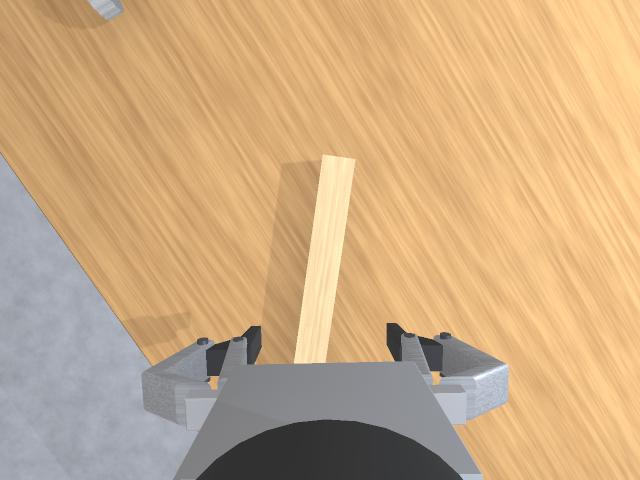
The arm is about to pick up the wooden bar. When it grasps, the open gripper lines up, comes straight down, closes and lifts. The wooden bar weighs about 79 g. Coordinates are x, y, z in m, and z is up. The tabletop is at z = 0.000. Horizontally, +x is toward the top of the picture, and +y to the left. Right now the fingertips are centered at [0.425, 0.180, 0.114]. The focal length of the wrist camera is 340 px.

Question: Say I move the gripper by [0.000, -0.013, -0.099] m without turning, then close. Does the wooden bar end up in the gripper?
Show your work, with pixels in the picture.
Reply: Open fingertips: [299, 289] and [378, 287]
Their height above the table: 0.015 m
Way in: clear.
The fingers overlap it by 0.013 m from their tips.
Width at the pads: 0.024 m
Once gripped, the pads press on it about 5° from head-on.
Weight: about 79 g
Center of mass: [320, 286], 0.001 m horizontally from the middle of where it's gripped
The pads can hold that.
Answer: Yes.

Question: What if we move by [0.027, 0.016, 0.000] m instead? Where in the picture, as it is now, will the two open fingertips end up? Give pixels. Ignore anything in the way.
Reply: [228, 283] and [355, 281]

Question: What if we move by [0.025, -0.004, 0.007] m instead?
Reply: [265, 290] and [398, 287]

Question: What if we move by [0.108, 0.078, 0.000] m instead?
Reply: [90, 111] and [223, 108]

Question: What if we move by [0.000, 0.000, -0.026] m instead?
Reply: [269, 319] and [377, 317]

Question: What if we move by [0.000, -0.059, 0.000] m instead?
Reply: [381, 336] and [506, 334]

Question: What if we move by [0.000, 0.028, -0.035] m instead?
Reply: [225, 314] and [328, 312]

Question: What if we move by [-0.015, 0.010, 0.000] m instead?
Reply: [242, 365] and [366, 362]

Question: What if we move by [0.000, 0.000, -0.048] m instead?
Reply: [274, 308] and [371, 305]
